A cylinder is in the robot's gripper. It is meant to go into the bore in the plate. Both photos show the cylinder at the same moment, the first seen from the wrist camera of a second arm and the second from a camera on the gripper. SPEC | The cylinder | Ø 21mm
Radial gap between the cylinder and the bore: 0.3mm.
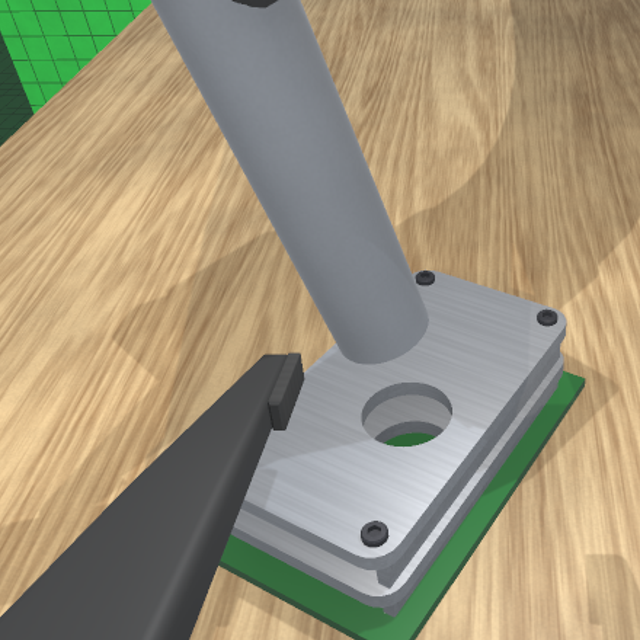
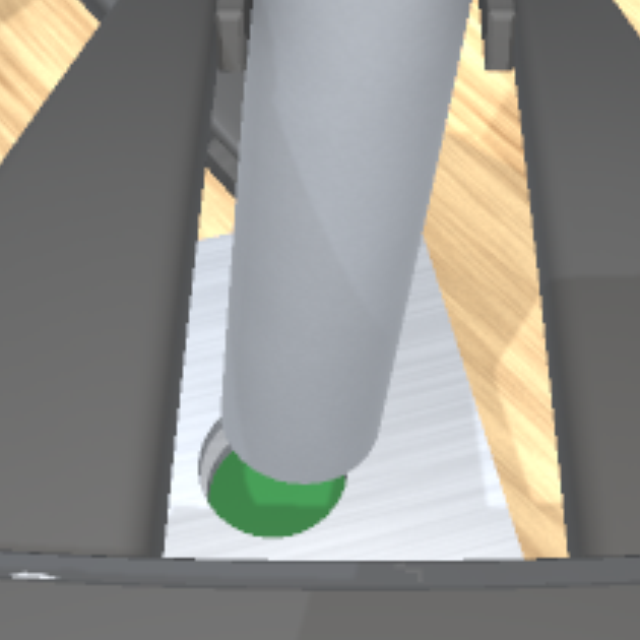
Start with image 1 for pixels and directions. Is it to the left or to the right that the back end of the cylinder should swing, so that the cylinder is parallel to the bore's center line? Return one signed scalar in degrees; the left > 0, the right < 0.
-14
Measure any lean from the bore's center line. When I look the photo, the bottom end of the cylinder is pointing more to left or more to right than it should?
right
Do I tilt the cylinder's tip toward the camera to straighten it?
Yes.
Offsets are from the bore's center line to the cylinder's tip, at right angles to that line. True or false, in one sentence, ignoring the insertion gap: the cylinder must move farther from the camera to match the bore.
False, it must not move farther from the camera.
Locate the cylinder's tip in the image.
(383, 329)
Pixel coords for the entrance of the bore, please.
(406, 413)
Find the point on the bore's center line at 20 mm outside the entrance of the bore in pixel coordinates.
(399, 349)
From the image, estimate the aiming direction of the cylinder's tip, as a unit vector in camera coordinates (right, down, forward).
[0.23, 0.68, 0.70]
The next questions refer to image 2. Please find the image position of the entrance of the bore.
(273, 466)
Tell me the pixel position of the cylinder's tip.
(300, 414)
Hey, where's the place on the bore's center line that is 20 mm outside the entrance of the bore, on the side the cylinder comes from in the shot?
(265, 423)
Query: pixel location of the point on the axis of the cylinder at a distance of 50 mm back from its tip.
(335, 175)
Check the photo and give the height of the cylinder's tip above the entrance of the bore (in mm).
23.2 mm
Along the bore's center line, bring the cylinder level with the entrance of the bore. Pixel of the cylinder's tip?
(306, 464)
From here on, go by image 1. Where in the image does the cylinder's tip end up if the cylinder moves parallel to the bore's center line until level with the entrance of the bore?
(392, 404)
